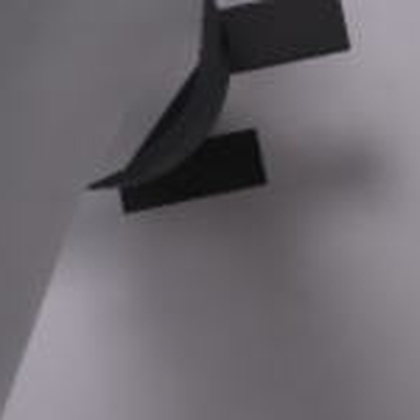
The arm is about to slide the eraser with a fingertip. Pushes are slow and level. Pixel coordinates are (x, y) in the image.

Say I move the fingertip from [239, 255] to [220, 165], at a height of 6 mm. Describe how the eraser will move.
It slides, and turns counterclockwise by about 25° (seen from above).
